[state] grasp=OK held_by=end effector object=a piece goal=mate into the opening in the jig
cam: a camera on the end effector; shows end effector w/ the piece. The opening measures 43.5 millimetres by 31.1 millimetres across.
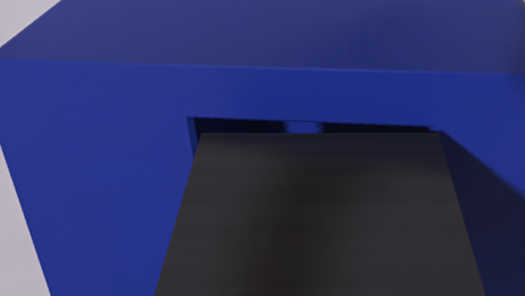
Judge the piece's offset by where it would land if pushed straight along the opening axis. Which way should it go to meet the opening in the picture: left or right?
Left

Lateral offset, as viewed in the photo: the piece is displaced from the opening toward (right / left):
Right

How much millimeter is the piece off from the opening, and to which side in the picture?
2 mm to the right

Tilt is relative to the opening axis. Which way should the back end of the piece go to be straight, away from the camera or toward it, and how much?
Away from the camera, 2 degrees.

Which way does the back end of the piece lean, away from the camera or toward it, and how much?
Toward the camera, 2 degrees.

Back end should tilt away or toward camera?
away

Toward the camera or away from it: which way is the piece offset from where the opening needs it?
Toward

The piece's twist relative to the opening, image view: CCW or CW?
CW

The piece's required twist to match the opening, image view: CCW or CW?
CCW

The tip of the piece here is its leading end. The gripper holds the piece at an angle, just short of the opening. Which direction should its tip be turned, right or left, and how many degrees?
Right, 8 degrees

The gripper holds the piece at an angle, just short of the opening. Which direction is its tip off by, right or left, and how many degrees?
Left, 8 degrees
